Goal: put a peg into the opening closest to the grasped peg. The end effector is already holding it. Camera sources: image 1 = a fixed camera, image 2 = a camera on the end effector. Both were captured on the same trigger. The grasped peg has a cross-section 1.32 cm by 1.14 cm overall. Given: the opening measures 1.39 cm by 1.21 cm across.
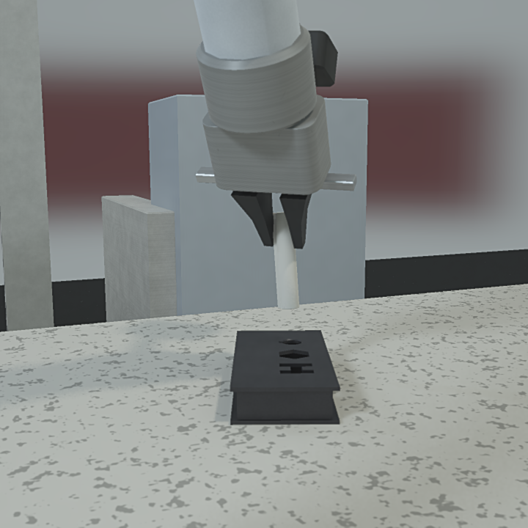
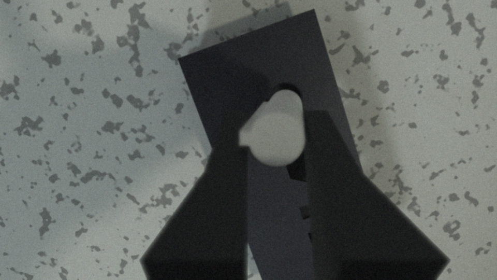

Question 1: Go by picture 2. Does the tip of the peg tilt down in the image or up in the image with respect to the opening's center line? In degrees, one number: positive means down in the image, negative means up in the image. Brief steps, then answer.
Tip at (285, 106)
50 mm back along its center line: (278, 131)
If it were straight, that would be at (296, 141)
The difference has a component of 9.3 px up in the image
At about 4.34 px/mm, that's 9.3 / 4.34 = 2.1 mm
Its back end leans asin(2.1 / 50) = 2° that way, so its tip points down in the image
Final answer: 2
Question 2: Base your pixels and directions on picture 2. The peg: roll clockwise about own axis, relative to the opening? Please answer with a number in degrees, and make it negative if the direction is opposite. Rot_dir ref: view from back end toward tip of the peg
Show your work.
Across its tip, its midline runs from (266, 106) to (304, 106)
Matched to the opening, that would run from (267, 112) to (303, 100)
So it's rolled about 19° clockwise
Final answer: 19
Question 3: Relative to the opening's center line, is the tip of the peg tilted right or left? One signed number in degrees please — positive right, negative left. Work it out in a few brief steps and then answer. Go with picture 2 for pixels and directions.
Tip at (285, 106)
50 mm back along its center line: (278, 131)
If it were straight, that would be at (296, 141)
The difference has a component of 18.0 px left
At about 4.46 px/mm, that's 18.0 / 4.46 = 4.0 mm
Its back end leans asin(4.0 / 50) = 5° that way, so its tip points right
Final answer: 5
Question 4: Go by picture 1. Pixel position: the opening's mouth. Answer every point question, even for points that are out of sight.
(291, 341)
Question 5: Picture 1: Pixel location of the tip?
(290, 308)
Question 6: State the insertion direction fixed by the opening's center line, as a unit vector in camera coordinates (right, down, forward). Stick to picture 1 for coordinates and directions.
[0.00, 0.99, 0.16]
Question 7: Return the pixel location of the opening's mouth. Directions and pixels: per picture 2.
(286, 98)
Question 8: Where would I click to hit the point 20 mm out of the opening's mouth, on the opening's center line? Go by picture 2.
(288, 106)
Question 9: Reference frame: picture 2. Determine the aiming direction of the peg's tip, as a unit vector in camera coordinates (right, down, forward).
[0.12, -0.19, 0.97]
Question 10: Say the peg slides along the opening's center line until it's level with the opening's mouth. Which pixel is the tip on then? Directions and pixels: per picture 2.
(282, 97)
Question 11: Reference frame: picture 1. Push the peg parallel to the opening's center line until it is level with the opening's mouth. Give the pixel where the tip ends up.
(290, 341)
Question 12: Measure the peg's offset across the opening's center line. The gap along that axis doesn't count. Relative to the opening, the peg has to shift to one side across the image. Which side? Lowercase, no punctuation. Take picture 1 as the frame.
right
